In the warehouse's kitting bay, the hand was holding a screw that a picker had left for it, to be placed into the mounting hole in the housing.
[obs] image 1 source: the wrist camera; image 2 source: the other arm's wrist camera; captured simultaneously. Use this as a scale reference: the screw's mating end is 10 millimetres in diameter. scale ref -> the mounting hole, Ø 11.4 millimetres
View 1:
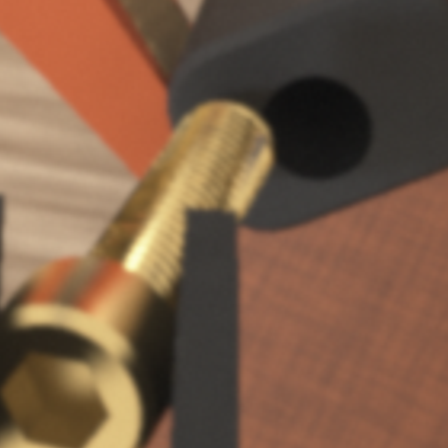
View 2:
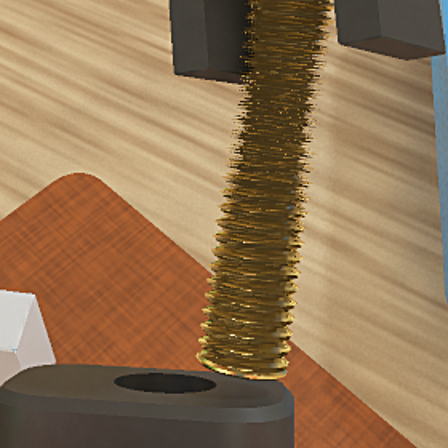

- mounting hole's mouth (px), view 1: [316, 128]
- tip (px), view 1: [227, 145]
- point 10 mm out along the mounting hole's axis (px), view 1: [308, 169]
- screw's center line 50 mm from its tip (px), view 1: [60, 395]
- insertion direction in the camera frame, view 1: [0.13, -0.24, 0.96]
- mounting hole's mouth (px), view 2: [164, 382]
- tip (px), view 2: [241, 367]
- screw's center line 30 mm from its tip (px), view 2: [279, 88]
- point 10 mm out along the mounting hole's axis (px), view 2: [167, 288]
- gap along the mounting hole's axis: 0.2 cm
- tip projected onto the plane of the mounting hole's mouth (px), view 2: [240, 392]
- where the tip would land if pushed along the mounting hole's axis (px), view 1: [230, 136]
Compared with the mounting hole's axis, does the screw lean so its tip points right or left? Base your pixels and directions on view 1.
right
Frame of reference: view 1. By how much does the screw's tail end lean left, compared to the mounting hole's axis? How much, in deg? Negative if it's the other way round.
+8
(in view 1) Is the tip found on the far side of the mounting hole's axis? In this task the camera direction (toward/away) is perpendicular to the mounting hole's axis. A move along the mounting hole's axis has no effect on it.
yes
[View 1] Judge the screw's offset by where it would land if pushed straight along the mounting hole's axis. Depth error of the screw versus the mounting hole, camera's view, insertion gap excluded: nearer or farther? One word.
farther
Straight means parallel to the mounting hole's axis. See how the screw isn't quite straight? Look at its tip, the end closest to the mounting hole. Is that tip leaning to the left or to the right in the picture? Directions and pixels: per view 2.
Left
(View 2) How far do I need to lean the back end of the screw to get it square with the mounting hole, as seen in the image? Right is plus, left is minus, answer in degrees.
-7°
